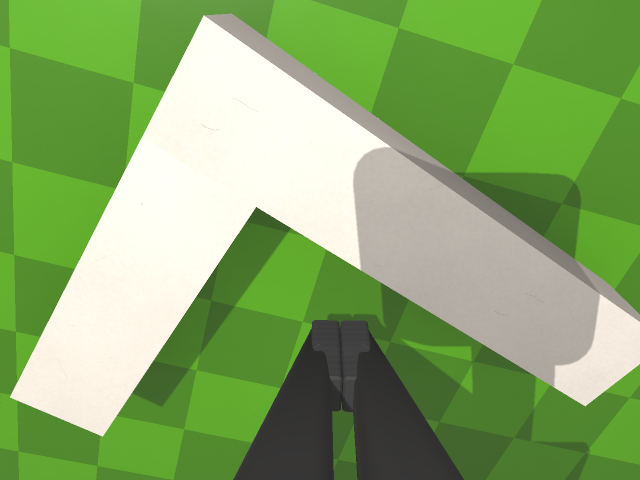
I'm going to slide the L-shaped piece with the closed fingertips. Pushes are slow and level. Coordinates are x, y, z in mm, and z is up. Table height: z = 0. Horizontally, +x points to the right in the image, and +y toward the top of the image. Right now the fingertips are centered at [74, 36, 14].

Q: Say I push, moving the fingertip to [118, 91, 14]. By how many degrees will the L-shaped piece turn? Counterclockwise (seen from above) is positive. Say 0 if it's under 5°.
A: 36

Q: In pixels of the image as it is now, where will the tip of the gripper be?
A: [568, 117]
